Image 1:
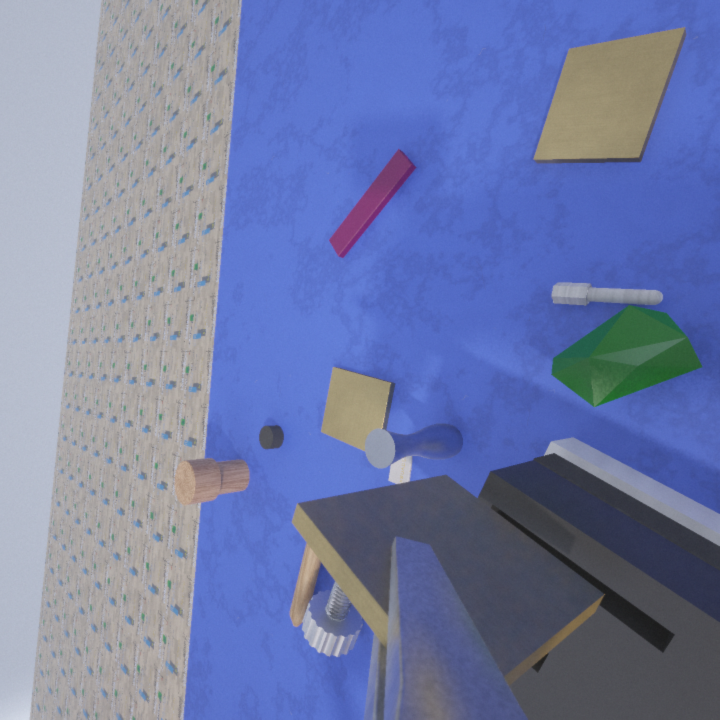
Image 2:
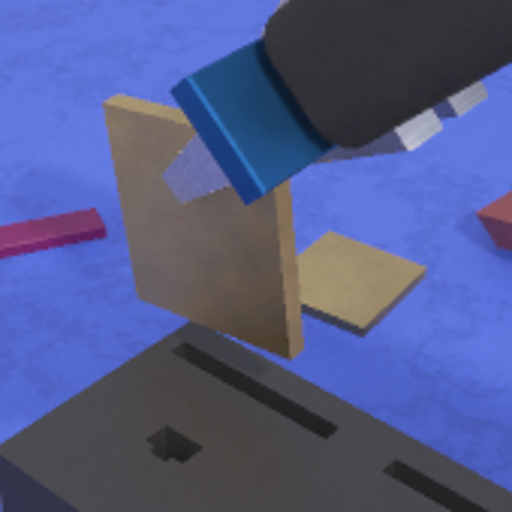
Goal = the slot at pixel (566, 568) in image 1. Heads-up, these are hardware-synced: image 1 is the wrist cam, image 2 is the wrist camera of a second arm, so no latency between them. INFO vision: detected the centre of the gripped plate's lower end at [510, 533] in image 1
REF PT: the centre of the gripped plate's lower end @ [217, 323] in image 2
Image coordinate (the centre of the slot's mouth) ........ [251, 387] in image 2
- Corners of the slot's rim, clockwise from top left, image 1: [492, 504], [675, 634], [663, 653], [485, 519]
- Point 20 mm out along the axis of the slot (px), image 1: [542, 591]
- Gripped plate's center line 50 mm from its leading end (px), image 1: [385, 583]
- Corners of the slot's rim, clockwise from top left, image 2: [169, 351], [184, 341], [340, 427], [325, 439]
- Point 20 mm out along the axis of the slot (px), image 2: [253, 323]
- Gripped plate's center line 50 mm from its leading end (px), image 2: [193, 147]
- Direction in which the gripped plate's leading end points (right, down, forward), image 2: [0.08, 0.74, 0.67]
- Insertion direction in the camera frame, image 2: [-0.04, 0.73, 0.68]
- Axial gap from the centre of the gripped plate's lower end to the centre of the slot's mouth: 11 mm
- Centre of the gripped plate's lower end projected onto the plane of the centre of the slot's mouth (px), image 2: [217, 357]
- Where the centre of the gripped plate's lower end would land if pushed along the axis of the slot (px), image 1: [524, 525]

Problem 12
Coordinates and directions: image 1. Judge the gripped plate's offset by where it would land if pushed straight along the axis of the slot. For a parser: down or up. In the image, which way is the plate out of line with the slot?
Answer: up

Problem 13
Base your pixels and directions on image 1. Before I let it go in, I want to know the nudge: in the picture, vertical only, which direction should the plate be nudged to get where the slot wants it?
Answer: Down

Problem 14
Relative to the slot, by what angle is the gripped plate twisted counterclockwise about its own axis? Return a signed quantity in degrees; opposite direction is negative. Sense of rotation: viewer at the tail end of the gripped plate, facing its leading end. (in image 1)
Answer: 1

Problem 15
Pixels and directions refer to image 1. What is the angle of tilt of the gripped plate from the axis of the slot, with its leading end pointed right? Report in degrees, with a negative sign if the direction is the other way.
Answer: 7

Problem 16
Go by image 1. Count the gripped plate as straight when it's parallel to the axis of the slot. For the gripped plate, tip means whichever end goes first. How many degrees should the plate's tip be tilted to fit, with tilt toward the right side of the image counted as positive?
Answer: -7°
